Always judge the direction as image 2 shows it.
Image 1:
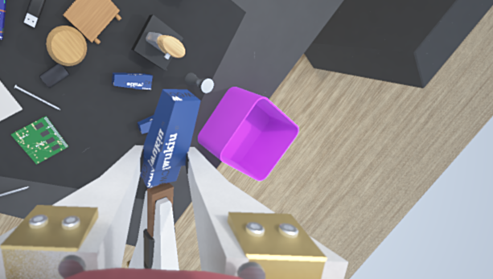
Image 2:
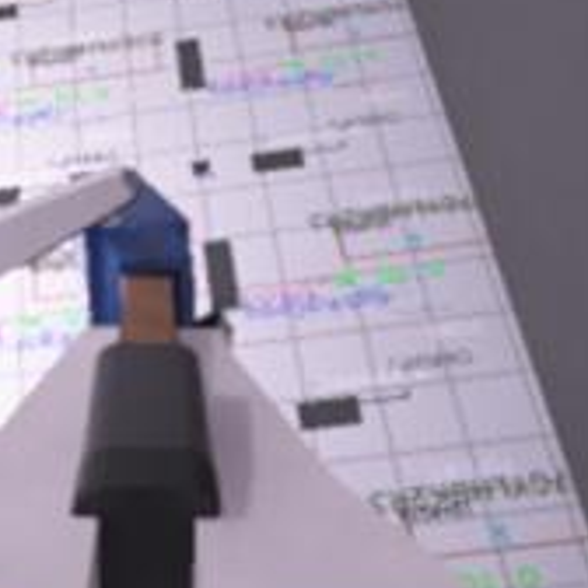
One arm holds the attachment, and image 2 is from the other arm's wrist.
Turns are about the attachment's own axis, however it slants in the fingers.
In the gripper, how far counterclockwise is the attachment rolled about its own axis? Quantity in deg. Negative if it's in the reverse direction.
-30
